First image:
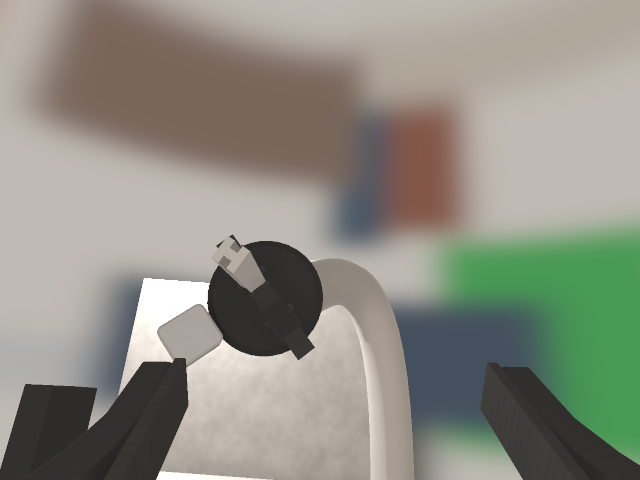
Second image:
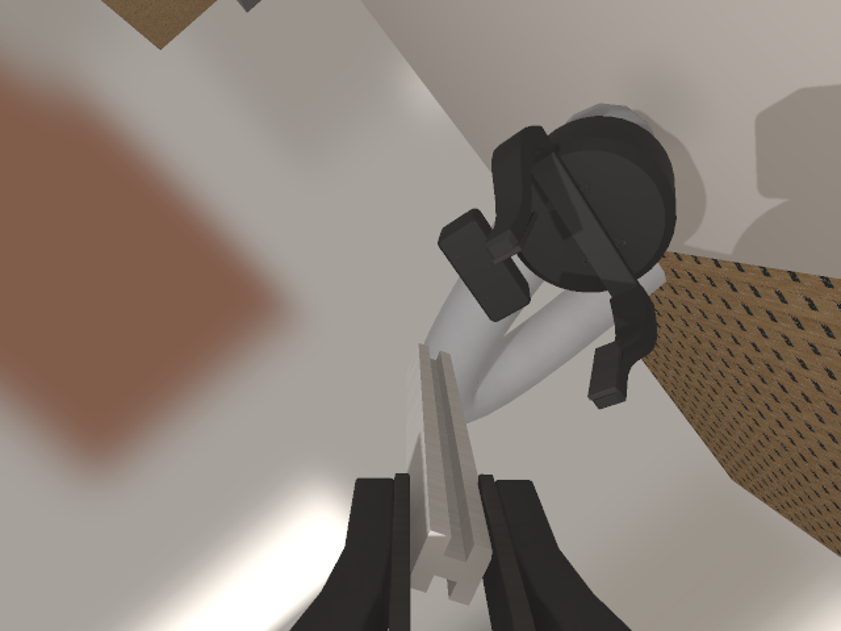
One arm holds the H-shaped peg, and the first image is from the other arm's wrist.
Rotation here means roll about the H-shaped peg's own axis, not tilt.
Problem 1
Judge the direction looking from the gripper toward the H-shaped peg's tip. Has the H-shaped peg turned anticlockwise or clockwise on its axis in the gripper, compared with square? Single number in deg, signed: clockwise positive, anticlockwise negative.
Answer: 19
